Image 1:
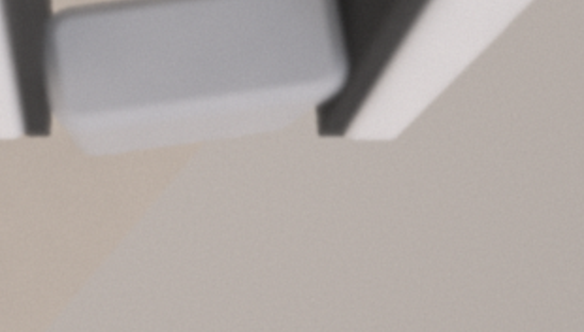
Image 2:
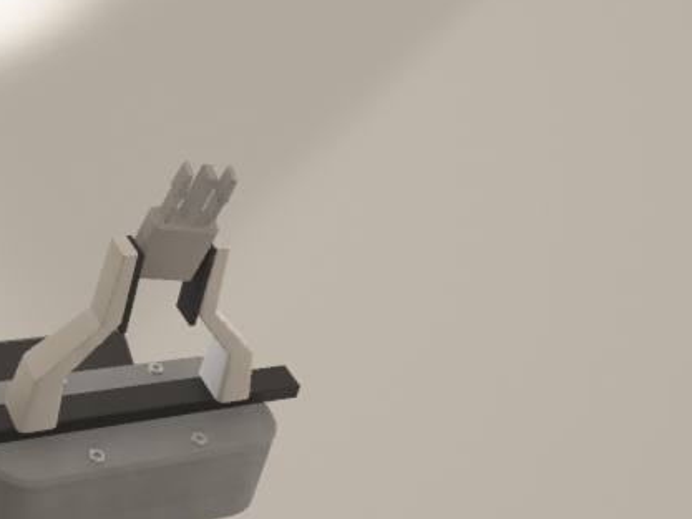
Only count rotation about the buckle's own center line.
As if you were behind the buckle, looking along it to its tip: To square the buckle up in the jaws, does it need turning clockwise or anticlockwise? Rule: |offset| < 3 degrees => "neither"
clockwise
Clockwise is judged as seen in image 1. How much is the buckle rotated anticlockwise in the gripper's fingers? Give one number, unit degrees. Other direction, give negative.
7.9
